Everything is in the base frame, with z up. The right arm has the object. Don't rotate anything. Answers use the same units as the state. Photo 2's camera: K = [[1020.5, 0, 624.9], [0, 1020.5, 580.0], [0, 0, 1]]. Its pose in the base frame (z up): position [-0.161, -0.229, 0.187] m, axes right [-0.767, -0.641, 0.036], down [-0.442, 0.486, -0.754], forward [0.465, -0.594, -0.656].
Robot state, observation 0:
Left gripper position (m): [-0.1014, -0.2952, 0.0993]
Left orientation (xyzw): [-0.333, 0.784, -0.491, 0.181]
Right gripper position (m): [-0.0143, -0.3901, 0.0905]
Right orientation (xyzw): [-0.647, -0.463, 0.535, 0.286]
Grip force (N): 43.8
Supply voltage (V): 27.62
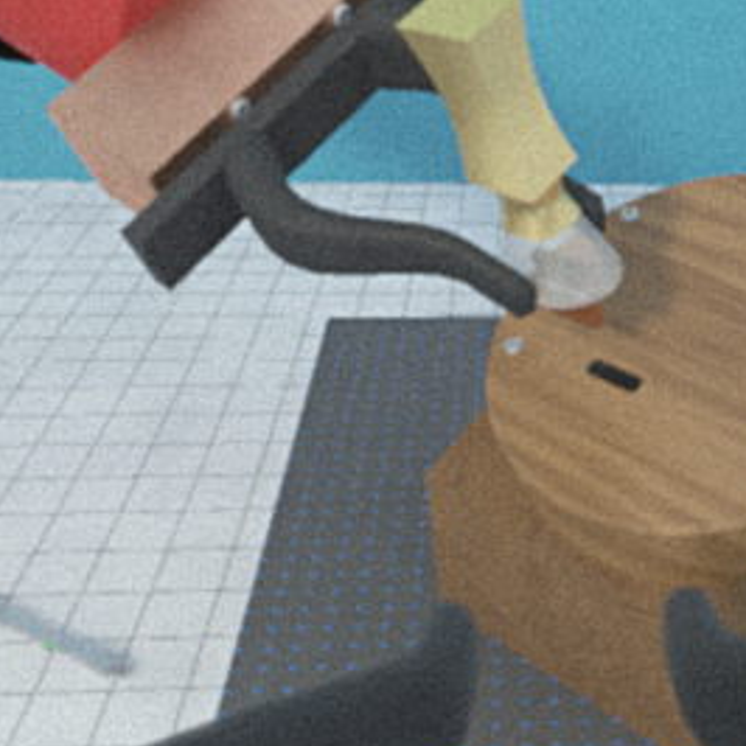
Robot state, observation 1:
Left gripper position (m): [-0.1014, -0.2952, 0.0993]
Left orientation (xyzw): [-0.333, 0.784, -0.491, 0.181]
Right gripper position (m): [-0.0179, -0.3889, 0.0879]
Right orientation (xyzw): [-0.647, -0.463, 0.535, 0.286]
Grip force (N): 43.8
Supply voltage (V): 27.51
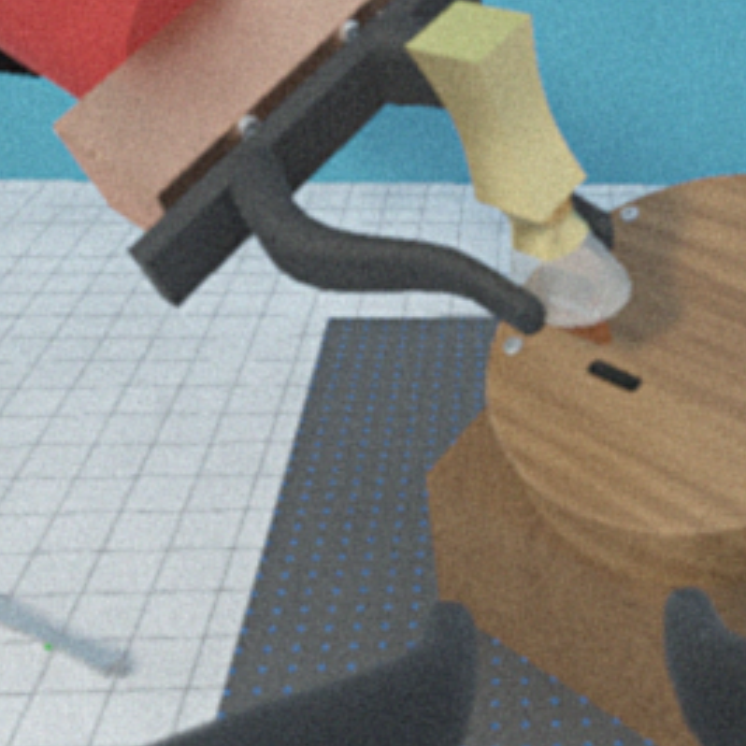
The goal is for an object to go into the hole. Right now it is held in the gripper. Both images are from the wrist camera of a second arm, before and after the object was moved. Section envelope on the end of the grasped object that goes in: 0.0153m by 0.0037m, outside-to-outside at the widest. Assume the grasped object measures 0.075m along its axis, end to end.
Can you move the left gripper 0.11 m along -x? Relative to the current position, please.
[-0.1100, 0.0000, 0.0000]

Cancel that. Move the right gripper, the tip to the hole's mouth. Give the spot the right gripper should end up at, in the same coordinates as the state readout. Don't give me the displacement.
[-0.0180, -0.3994, 0.0722]
